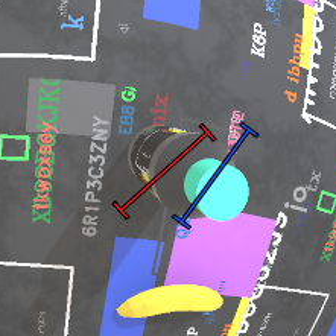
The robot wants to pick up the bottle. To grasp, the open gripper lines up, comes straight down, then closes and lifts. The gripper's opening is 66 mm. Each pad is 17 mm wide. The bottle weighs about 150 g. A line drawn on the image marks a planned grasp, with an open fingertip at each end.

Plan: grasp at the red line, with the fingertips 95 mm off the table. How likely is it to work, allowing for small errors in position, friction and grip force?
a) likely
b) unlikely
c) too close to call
b
